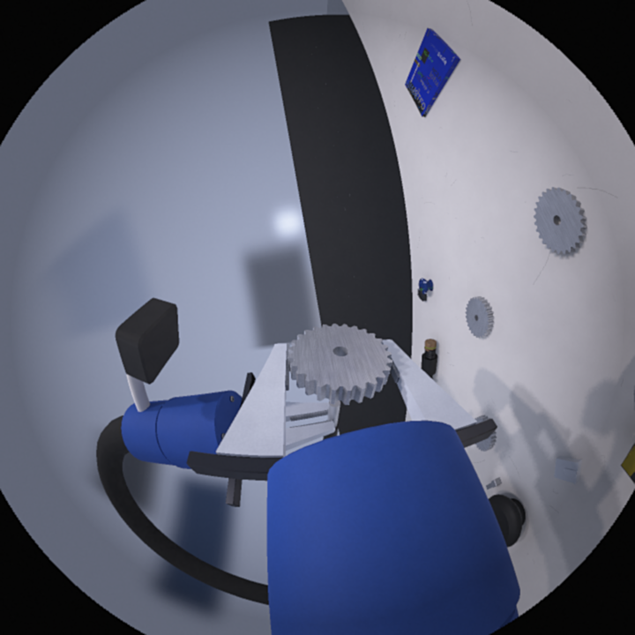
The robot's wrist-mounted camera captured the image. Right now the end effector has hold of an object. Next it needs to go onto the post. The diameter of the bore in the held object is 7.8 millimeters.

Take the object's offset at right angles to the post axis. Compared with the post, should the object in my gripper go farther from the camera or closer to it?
It should go farther from the camera.
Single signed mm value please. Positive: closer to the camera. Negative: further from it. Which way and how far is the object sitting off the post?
6
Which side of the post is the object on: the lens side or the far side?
the lens side
